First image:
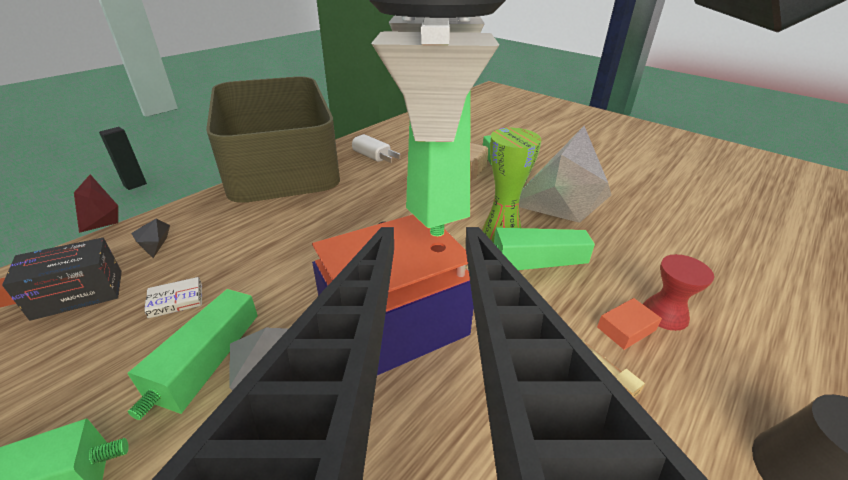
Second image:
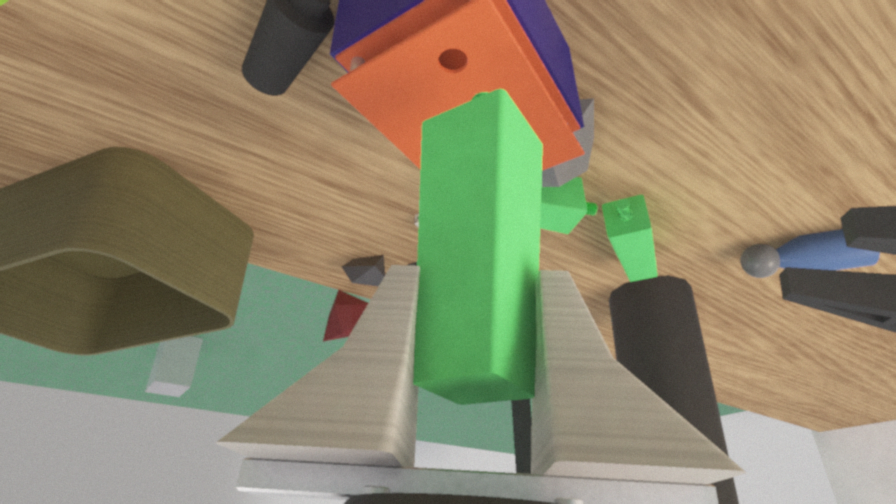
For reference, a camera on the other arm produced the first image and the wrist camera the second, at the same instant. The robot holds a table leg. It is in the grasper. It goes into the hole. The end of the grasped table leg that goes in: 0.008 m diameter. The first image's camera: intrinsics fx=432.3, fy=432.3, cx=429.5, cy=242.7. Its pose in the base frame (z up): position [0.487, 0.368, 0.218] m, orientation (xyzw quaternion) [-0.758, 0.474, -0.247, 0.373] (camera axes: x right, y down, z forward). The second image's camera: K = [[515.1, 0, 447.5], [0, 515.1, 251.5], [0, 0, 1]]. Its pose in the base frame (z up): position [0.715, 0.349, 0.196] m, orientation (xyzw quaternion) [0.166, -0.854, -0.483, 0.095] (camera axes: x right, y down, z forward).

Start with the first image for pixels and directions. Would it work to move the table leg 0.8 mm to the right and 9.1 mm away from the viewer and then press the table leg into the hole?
No. Tilt the table leg's rear end 3 degrees toward the viewer, pivoting on its leading end. Then make that move, and push it straight in.
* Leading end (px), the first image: (437, 232)
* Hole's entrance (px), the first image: (438, 247)
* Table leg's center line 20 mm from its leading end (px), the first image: (437, 200)
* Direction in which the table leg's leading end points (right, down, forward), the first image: [-0.01, 0.84, 0.55]
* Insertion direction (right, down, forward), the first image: [-0.02, 0.80, 0.60]
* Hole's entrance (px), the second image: (452, 61)
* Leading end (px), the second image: (484, 101)
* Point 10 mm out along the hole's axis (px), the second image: (453, 83)
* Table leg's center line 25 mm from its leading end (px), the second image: (482, 167)
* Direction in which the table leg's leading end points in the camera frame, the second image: [0.06, -0.86, 0.50]
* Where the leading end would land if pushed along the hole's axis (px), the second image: (482, 62)
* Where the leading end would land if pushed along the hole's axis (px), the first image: (436, 256)
